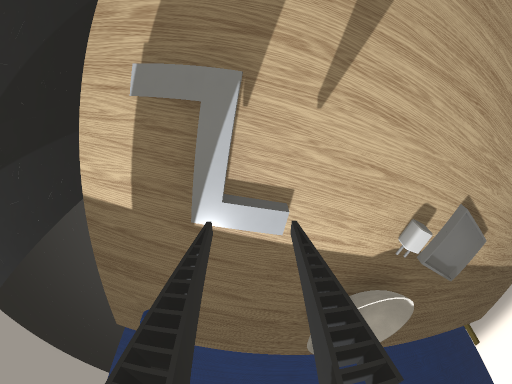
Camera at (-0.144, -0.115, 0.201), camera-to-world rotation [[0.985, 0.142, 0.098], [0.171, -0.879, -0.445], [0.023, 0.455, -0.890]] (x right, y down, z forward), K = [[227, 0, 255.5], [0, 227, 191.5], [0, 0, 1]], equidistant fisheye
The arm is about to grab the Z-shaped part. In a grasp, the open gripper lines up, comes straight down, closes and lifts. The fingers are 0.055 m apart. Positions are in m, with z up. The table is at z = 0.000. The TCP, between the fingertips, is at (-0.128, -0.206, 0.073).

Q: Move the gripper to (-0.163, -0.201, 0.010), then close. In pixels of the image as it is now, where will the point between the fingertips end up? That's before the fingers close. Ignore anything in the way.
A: (215, 176)

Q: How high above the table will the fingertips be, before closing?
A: 0.010 m

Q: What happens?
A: It's held firmly, and lifts cleanly.

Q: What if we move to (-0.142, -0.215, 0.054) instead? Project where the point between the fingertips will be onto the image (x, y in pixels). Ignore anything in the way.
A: (232, 220)

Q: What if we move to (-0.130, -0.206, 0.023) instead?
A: (249, 193)

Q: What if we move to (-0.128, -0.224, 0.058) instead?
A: (247, 234)

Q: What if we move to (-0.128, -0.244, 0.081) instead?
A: (243, 272)

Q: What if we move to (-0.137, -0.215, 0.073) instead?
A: (237, 235)

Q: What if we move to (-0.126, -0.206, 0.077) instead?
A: (254, 231)

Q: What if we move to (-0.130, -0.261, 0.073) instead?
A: (239, 279)

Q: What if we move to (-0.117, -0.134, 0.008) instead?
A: (278, 112)
